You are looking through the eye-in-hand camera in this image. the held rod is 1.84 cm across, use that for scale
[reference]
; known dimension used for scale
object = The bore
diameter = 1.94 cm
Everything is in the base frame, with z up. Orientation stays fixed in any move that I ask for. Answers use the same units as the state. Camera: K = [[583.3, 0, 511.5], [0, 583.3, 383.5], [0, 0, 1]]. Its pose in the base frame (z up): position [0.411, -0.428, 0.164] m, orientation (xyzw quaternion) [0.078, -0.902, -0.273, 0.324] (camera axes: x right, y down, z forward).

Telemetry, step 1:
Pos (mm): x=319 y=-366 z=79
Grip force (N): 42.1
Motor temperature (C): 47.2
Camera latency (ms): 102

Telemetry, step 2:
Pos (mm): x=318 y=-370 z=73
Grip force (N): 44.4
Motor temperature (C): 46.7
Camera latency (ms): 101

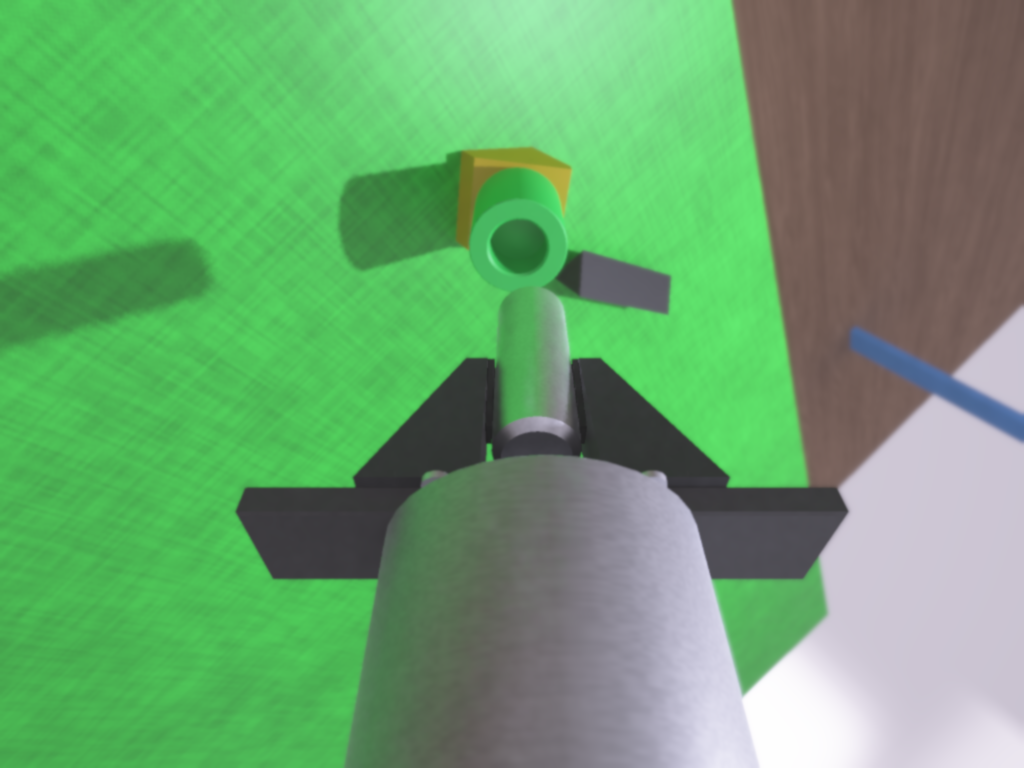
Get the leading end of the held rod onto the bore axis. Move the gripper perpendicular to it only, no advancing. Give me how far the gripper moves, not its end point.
x=3 y=-1 z=-2

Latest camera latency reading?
101 ms
